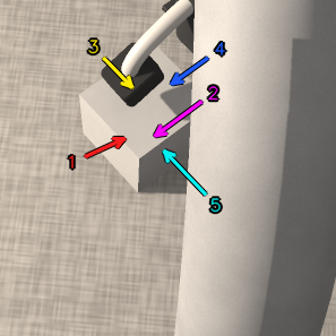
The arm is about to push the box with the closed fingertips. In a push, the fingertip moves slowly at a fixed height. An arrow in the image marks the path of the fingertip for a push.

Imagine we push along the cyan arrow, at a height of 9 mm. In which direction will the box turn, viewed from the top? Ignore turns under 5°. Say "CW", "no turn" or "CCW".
no turn
